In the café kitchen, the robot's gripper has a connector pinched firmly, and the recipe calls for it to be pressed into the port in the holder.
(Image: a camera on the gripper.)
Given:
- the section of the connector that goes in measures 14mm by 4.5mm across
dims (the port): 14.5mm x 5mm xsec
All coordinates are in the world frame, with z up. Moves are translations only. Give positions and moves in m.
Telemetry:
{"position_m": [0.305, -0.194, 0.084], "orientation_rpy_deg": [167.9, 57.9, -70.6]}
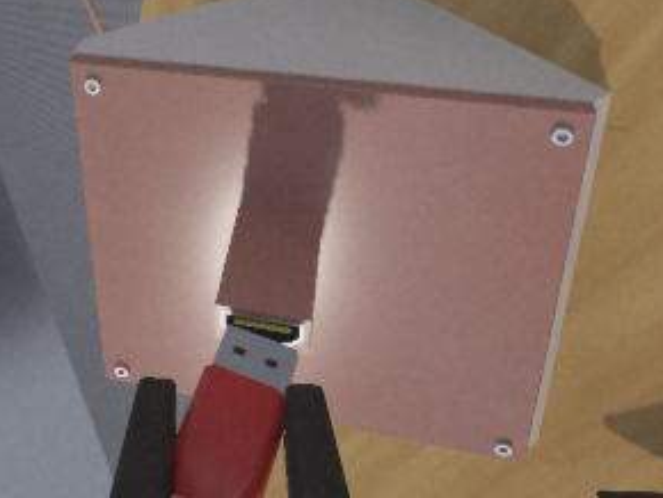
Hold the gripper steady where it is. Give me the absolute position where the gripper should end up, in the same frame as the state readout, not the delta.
[0.305, -0.194, 0.084]
